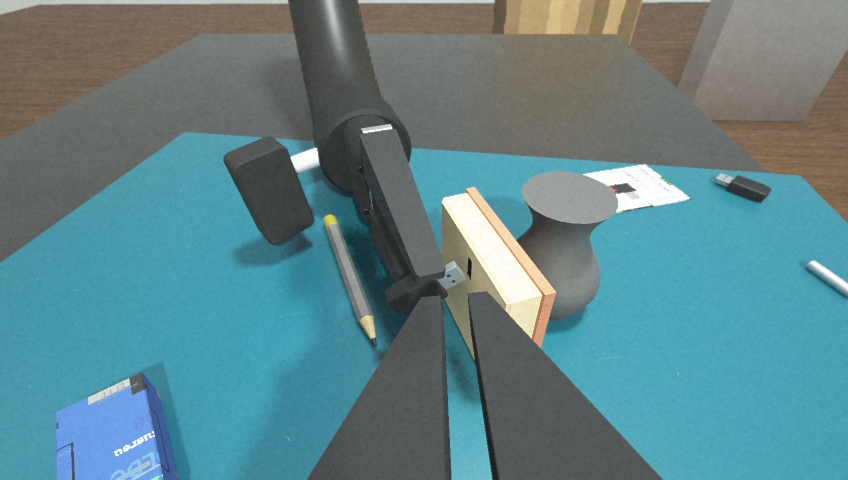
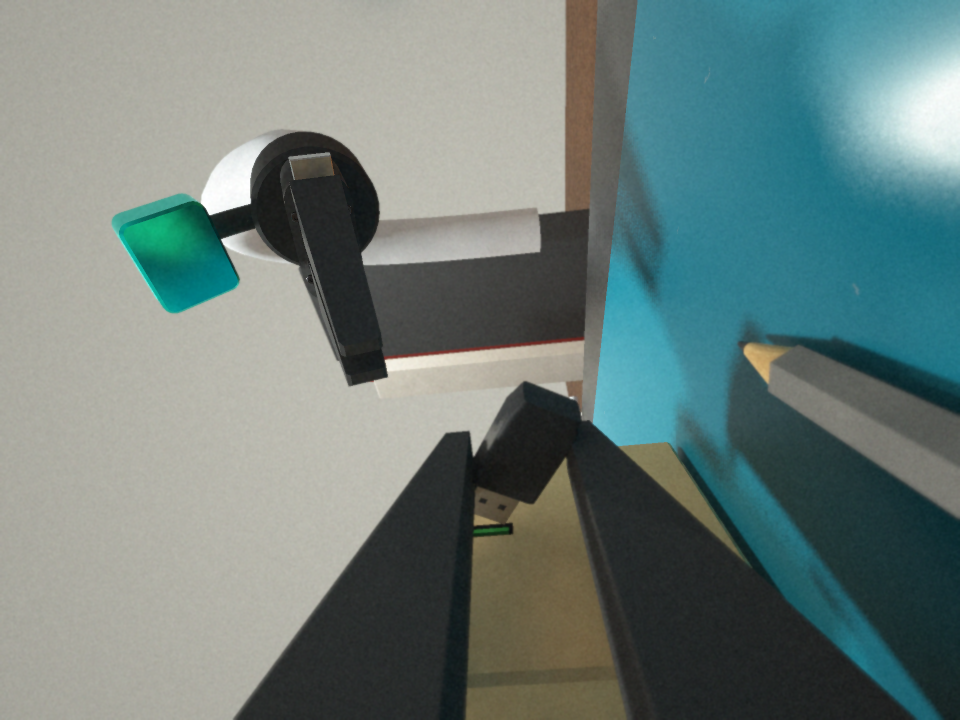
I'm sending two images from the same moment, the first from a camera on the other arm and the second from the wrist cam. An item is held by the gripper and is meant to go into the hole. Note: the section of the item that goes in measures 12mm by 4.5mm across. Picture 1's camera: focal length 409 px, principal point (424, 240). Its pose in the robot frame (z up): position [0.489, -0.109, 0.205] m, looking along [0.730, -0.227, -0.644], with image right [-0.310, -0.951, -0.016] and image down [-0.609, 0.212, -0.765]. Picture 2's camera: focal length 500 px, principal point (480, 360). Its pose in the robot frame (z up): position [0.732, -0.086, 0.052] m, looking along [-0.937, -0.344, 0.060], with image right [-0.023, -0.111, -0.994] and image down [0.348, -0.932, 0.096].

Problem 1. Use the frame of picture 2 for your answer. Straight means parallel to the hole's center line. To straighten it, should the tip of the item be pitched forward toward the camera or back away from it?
The tip should be pitched forward toward the camera.
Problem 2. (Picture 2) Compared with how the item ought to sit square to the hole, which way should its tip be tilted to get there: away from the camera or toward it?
Toward it
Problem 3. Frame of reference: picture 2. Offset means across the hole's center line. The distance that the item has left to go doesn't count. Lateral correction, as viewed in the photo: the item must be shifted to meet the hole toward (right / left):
Right
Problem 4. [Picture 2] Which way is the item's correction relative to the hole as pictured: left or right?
Right
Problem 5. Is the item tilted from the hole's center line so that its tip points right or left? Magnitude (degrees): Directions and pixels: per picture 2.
Left, 28.3°
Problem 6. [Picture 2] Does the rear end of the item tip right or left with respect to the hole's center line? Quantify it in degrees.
Right, 28.3°
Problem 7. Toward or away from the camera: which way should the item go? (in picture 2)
Toward the camera
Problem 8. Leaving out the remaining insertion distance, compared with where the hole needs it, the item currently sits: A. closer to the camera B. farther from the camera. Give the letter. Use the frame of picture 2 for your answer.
B
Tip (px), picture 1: (460, 270)
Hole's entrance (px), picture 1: (469, 268)
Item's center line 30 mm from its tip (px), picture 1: (408, 296)
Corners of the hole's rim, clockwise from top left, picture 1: (468, 256), (472, 262), (470, 280), (467, 273)
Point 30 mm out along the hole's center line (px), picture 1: (412, 282)
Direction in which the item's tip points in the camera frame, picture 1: [0.86, -0.46, -0.24]
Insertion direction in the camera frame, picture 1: [0.95, -0.21, 0.23]
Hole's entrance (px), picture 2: (490, 530)
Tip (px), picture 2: (484, 511)
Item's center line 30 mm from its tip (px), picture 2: (533, 430)
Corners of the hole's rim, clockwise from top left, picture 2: (467, 525), (513, 522), (513, 534), (467, 538)
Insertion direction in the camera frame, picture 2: [0.11, 0.93, 0.34]
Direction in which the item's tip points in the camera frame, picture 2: [-0.39, 0.79, 0.48]
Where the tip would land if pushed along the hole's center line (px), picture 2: (486, 528)
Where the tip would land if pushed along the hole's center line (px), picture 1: (470, 267)
